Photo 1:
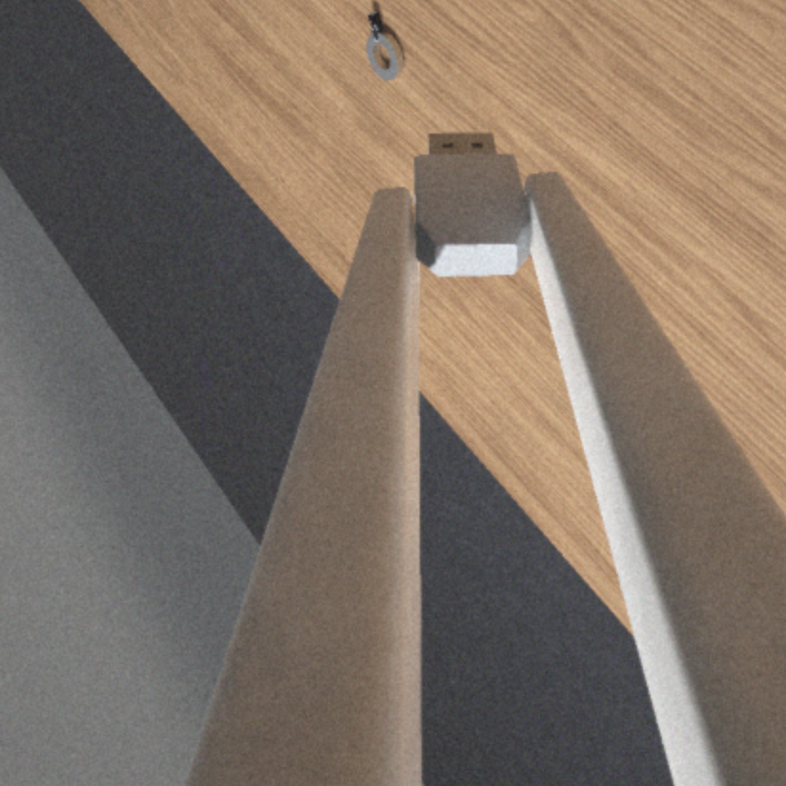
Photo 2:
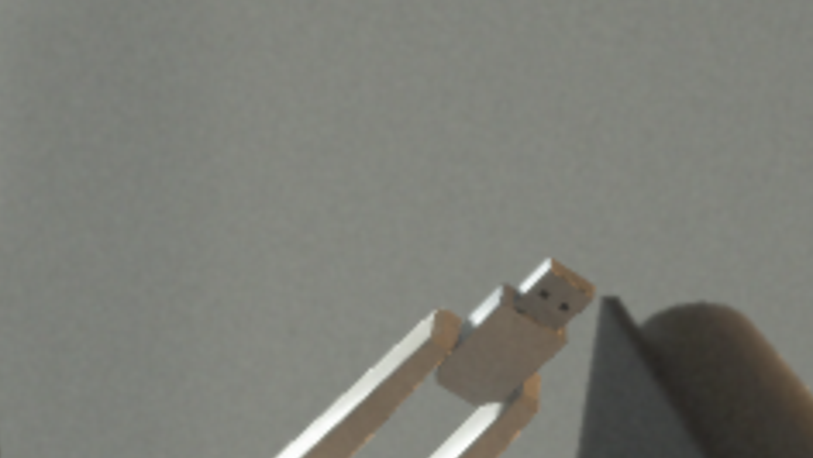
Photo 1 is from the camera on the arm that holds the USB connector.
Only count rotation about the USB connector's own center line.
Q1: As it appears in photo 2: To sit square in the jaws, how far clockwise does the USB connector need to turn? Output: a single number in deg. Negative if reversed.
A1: 5

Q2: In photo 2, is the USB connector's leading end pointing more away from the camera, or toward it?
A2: toward

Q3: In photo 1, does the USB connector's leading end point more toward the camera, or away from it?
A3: away

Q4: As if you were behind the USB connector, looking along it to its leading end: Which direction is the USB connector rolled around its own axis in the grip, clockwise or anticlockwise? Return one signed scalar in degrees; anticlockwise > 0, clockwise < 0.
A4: -5

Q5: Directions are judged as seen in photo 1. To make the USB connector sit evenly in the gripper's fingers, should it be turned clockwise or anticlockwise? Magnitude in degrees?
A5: anticlockwise, 5 deg

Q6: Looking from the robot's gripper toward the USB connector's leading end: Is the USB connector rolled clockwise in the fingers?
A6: yes
